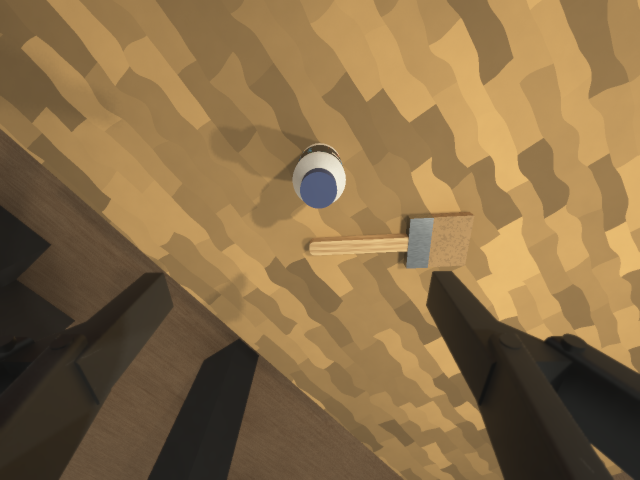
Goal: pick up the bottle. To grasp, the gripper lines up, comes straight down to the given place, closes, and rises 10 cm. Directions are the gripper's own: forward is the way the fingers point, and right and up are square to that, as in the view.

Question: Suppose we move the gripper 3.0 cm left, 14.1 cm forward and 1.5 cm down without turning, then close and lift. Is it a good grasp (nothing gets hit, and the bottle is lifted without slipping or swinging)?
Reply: No

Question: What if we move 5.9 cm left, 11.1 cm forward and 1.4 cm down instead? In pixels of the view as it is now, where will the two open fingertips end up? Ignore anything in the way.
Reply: (169, 220) and (297, 219)

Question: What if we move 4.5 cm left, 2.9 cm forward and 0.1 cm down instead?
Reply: (106, 256) and (311, 254)
